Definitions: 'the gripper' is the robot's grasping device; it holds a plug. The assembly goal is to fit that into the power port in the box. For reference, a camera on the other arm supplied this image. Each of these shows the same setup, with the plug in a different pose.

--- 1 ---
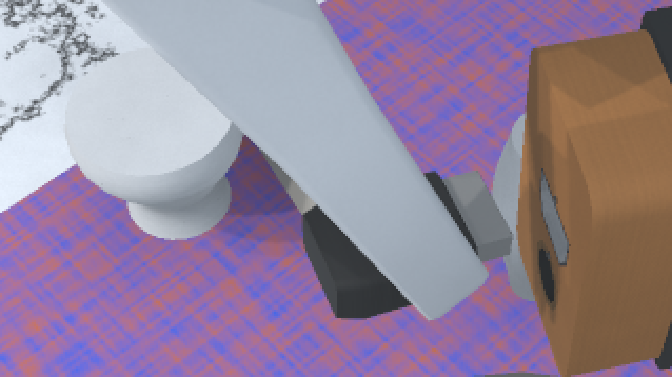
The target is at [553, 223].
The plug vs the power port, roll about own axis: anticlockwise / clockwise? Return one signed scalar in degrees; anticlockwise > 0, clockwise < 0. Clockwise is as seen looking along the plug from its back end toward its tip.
1
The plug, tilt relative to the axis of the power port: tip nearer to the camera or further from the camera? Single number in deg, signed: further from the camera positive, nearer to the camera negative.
9
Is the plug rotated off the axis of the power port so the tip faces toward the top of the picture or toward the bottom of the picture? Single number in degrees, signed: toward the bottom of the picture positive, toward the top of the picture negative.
-4
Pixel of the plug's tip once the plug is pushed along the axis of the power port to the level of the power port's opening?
[549, 207]
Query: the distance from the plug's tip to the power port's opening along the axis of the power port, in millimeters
14.1 mm

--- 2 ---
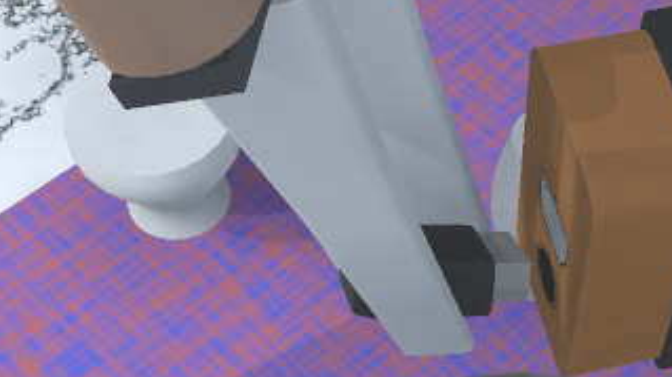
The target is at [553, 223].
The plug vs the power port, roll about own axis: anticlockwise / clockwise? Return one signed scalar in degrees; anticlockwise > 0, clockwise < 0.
31
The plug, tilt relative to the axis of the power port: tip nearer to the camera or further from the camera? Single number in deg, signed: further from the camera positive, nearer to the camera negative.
6
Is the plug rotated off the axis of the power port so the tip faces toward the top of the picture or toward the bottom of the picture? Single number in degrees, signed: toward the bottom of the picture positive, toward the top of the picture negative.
9
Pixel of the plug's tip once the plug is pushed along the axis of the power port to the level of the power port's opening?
[546, 262]
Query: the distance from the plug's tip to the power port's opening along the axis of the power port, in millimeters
7.5 mm

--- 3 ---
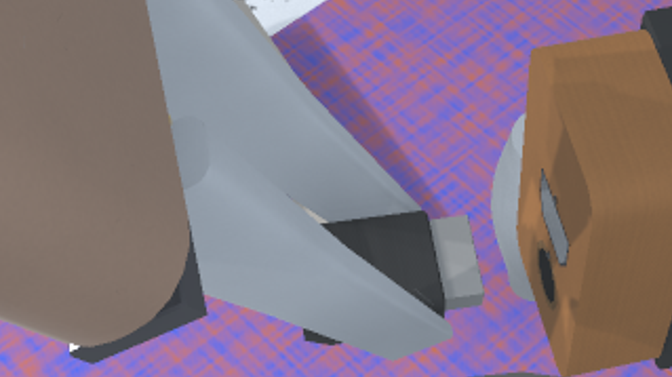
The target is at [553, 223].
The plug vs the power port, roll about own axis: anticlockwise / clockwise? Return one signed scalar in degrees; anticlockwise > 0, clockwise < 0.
-10
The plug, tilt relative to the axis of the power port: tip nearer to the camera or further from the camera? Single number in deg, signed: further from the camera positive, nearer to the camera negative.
0
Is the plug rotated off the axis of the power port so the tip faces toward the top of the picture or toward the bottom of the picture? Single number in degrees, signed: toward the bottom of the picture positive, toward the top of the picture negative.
3
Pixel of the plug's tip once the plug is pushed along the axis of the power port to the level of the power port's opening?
[551, 249]
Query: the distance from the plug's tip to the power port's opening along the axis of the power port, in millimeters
19.7 mm
